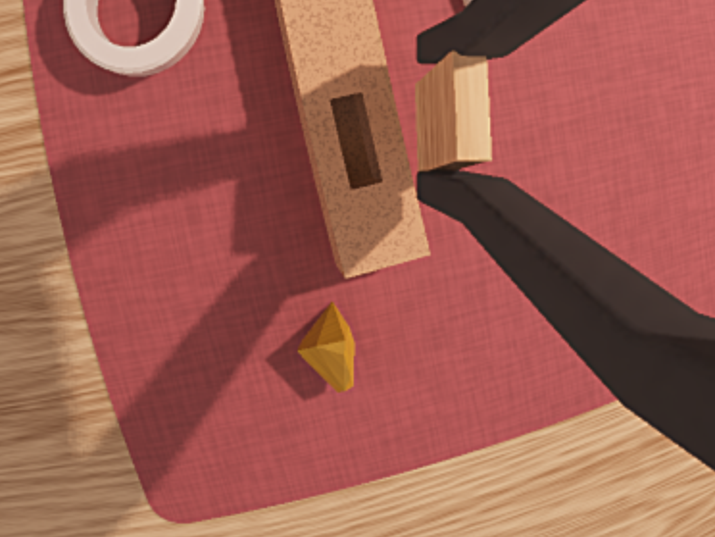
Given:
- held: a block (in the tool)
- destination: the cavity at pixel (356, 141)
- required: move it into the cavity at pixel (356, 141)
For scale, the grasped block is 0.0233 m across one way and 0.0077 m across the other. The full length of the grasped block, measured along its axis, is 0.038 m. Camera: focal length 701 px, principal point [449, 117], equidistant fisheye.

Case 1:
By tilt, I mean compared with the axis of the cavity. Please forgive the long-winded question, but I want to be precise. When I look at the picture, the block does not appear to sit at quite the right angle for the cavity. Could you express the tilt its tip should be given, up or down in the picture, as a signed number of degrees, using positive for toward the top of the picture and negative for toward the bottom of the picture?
+8.1°
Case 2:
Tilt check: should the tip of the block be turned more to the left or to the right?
left
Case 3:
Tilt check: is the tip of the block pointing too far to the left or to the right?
right
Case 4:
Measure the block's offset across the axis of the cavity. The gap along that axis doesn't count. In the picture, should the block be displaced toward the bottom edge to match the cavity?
Yes
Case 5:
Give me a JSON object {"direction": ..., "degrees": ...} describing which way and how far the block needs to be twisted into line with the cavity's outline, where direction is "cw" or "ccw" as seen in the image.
{"direction": "ccw", "degrees": 13.0}
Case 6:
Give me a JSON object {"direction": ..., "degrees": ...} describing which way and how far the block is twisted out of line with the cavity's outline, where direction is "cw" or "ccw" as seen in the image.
{"direction": "cw", "degrees": 13.0}
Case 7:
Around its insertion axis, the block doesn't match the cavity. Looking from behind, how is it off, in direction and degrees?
Clockwise by 13.0°
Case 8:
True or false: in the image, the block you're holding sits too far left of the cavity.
False
